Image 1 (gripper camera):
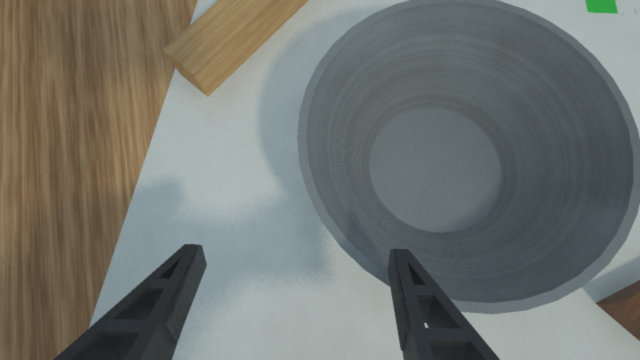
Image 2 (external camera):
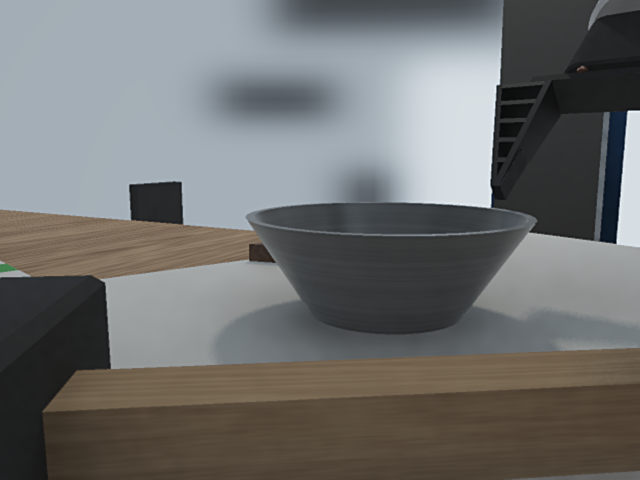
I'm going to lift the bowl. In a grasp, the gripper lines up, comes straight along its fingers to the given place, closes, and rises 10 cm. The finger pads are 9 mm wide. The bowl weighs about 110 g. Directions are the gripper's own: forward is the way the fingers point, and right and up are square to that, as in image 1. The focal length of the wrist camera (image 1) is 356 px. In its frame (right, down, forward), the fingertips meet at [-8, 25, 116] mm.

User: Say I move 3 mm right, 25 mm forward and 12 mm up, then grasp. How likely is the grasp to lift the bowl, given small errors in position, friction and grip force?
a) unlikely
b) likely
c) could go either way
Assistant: a
